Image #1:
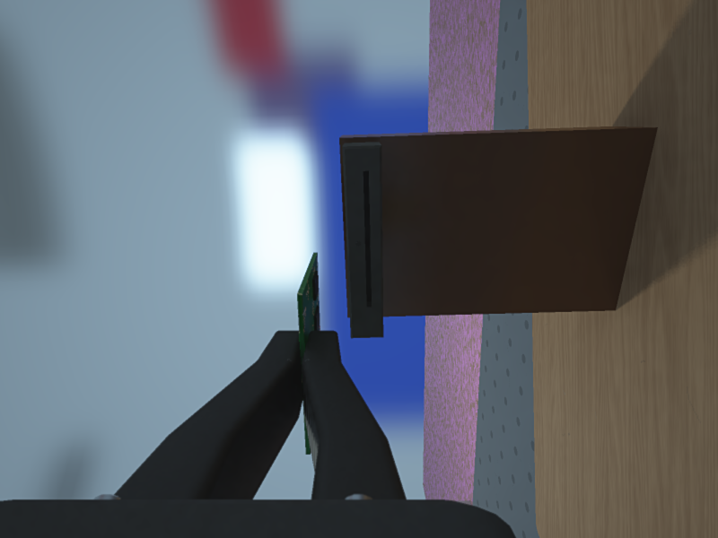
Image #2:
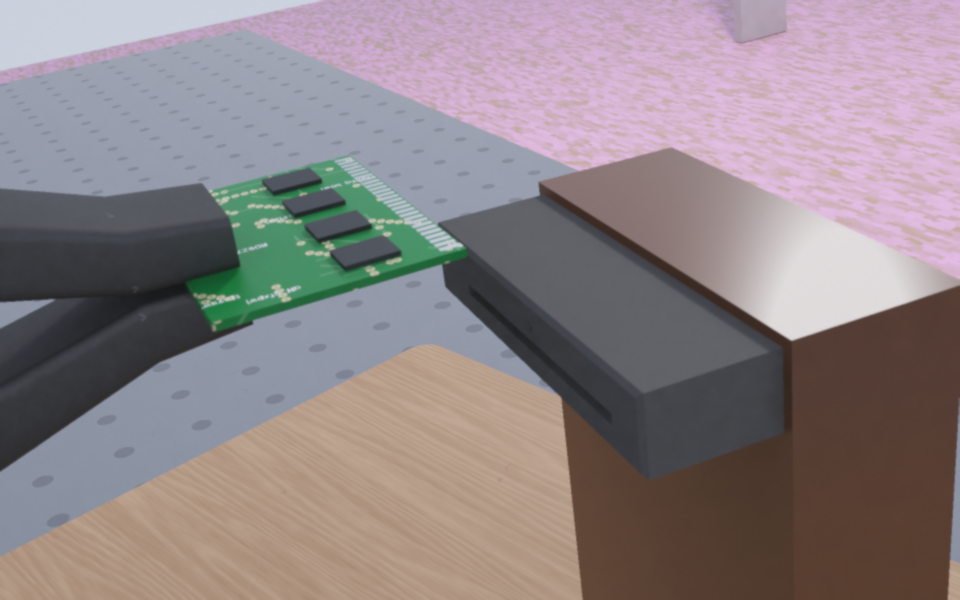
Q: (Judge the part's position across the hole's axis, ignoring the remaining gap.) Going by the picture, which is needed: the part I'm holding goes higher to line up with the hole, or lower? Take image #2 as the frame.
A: lower

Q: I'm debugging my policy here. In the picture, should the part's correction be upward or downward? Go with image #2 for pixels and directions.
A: Downward

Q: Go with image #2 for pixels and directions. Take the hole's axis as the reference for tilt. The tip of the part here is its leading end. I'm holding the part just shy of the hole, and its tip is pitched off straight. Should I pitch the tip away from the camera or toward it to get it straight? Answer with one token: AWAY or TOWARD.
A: TOWARD

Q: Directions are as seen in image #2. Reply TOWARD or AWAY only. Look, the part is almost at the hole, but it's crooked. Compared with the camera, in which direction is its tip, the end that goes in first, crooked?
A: AWAY

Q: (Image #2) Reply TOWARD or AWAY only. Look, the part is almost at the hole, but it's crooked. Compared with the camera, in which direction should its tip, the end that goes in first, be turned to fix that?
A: TOWARD

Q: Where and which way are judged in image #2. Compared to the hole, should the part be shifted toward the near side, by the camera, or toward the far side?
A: Toward the near side, 17.4 mm.

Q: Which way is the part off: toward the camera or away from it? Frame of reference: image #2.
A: Away from the camera, 17.4 mm.

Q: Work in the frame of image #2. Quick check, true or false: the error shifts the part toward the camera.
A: False
